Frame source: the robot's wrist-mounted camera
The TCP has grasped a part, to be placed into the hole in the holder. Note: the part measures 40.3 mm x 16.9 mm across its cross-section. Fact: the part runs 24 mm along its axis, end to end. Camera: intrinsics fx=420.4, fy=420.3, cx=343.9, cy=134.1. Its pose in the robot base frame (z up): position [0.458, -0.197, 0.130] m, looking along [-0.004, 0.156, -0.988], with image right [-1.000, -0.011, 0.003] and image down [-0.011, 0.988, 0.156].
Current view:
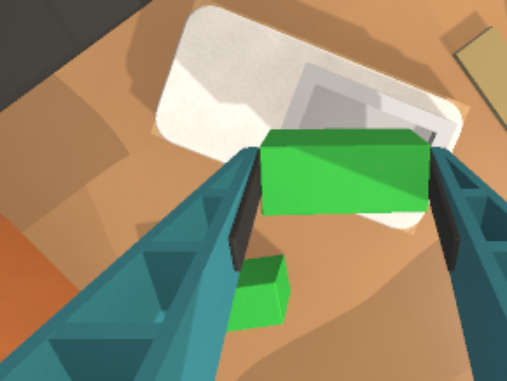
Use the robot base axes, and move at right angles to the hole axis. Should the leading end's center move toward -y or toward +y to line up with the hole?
-y
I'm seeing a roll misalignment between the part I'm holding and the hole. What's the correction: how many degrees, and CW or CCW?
21.9° CW
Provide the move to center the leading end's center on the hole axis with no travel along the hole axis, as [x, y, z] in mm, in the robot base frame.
[-7.9, -5.1, 0.0]
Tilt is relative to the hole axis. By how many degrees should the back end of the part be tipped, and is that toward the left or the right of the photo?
3.5°, toward the left.
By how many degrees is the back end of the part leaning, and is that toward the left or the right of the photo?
3.5°, toward the right.
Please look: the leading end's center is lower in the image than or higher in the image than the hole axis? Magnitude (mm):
Lower, 5.1 mm
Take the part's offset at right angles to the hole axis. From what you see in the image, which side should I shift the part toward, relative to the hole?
The right
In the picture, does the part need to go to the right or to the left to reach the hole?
It needs to go to the right.
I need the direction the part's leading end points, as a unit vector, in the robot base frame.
[0.06, -0.03, -1.00]
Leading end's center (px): [340, 156]
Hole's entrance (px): [365, 134]
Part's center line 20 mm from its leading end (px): [344, 175]
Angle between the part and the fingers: 20.1°
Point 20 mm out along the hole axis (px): [369, 146]
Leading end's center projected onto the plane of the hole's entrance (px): [340, 150]
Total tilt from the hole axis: 3.9°
